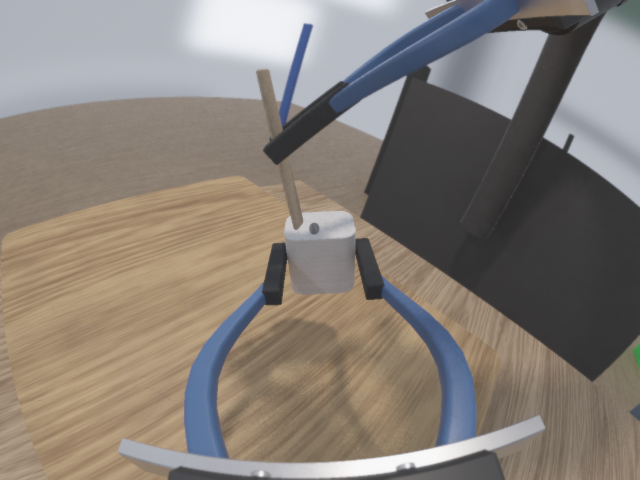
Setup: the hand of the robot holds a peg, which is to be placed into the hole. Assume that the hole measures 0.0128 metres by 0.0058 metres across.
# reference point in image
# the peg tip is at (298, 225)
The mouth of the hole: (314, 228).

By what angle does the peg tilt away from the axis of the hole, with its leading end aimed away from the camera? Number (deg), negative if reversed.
-4
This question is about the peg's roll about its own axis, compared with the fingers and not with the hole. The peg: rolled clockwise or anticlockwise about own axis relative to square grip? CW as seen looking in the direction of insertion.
clockwise
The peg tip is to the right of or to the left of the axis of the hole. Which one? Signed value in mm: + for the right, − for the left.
-8
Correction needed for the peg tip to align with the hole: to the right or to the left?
right
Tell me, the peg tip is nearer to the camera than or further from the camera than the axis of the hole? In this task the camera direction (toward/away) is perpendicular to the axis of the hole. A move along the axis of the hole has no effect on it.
nearer
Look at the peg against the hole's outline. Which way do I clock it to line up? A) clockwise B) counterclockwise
B
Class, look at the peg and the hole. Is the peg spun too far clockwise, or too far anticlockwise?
clockwise
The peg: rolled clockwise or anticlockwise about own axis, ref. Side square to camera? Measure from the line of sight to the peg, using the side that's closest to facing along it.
clockwise
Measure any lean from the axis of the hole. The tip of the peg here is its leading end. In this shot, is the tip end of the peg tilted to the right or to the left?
It's tilted to the right.
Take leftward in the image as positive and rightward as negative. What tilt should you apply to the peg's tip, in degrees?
7°
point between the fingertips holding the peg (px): (273, 149)
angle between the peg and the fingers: 62°
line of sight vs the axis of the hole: 59°
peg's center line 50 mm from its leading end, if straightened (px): (289, 125)
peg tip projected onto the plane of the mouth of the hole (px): (300, 238)
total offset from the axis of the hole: 12 mm
